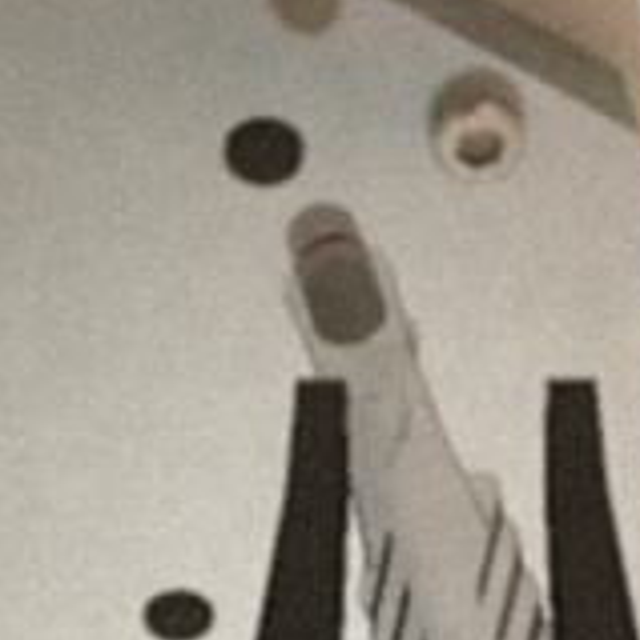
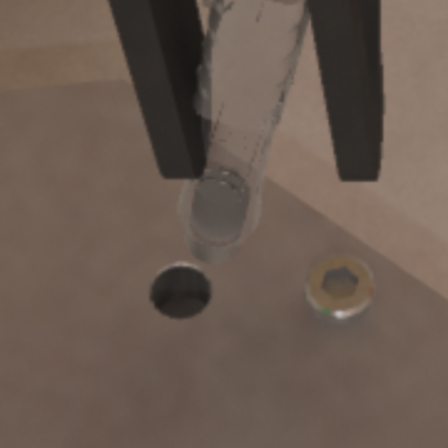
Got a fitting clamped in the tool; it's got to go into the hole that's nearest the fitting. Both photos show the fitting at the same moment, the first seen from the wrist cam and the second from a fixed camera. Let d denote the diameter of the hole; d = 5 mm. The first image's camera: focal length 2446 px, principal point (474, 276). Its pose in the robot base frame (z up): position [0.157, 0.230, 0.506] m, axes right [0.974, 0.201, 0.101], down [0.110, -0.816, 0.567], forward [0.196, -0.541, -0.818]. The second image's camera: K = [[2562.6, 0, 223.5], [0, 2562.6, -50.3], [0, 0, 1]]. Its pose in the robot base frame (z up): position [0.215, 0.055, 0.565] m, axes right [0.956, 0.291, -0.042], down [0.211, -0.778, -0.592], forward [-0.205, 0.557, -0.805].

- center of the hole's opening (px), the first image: (263, 153)
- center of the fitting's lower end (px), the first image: (320, 228)
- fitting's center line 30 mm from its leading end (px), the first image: (437, 572)
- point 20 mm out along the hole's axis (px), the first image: (274, 341)
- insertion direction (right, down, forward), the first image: [-0.10, -0.57, 0.82]
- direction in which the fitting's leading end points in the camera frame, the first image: [-0.24, -0.59, 0.77]
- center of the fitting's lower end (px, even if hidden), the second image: (212, 242)
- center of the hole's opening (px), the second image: (180, 290)
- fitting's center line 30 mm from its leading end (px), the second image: (252, 54)
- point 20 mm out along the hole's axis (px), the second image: (166, 165)
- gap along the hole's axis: 0.009 m
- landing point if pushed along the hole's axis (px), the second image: (216, 294)
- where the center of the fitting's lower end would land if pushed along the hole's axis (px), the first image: (313, 152)
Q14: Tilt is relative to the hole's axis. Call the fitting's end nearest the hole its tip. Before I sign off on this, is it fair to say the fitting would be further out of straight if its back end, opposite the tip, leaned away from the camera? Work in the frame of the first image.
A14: Yes
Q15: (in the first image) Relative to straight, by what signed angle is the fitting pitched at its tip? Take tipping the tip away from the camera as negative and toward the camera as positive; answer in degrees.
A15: +2.8°
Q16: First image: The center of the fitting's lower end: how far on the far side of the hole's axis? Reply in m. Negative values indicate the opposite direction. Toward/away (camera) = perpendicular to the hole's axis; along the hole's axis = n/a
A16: 0.000
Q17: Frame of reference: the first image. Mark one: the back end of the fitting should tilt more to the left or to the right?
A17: left
